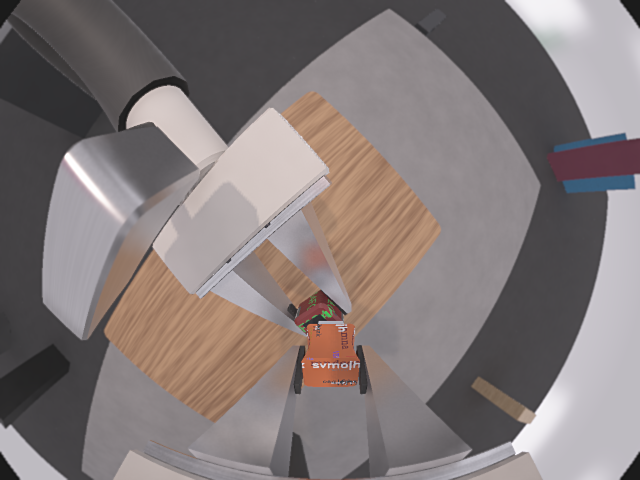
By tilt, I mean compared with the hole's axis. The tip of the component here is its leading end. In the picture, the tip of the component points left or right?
left
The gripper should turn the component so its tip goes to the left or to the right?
So the tip goes to the right.
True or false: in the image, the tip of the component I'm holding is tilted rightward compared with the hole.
False
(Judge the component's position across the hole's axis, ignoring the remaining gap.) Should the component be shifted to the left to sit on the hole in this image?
Yes
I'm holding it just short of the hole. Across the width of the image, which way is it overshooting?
To the right.
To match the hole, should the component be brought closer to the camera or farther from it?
Farther
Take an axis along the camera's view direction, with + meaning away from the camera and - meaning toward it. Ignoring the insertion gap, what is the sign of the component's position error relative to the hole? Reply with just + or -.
-
